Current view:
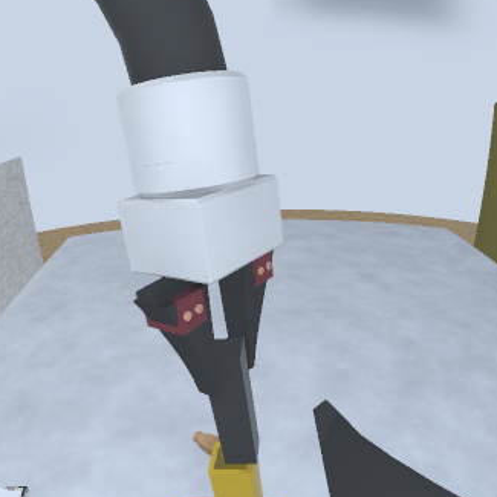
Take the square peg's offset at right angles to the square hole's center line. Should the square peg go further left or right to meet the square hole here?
left
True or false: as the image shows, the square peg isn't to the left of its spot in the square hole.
True
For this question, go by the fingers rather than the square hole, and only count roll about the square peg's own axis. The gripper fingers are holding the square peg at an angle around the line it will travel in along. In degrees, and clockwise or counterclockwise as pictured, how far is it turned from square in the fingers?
30 degrees, counterclockwise
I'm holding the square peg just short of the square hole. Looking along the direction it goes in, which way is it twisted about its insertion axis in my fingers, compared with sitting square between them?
Counterclockwise
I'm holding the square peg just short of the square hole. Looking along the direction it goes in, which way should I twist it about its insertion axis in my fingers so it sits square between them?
Clockwise
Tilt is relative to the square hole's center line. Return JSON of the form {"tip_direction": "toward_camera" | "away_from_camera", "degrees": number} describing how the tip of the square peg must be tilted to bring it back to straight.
{"tip_direction": "toward_camera", "degrees": 3}
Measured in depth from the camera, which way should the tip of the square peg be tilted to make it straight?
Toward the camera
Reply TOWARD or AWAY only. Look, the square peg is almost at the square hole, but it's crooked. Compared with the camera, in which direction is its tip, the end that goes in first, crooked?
AWAY
